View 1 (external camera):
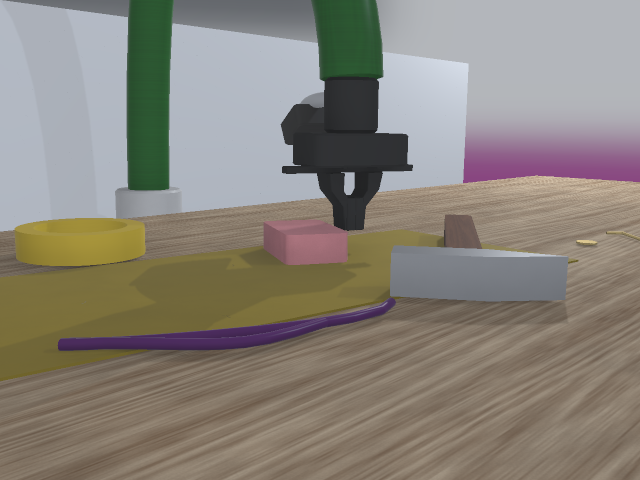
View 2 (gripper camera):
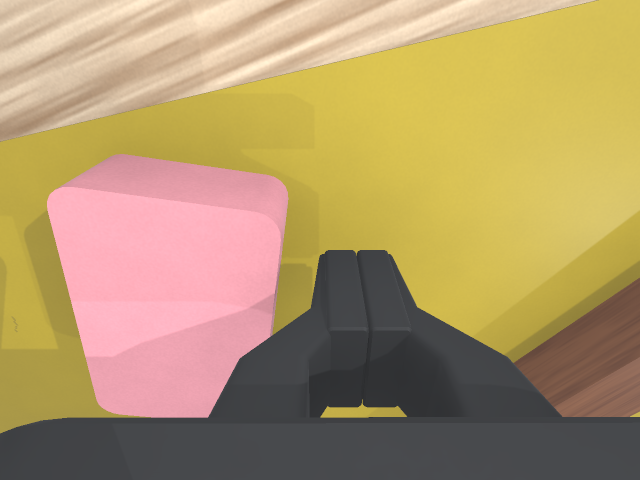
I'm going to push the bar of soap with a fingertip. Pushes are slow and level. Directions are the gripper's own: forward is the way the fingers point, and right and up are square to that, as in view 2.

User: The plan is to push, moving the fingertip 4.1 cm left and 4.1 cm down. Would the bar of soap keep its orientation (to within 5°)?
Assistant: No

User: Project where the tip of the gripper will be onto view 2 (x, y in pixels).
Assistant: (228, 382)

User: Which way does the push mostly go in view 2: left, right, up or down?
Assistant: left

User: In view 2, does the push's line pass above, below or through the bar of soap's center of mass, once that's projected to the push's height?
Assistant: Below it

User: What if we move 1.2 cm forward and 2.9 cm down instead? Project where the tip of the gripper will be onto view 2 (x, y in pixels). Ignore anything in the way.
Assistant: (346, 330)

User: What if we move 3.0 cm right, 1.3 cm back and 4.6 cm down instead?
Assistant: (444, 426)

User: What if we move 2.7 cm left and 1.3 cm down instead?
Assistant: (263, 320)
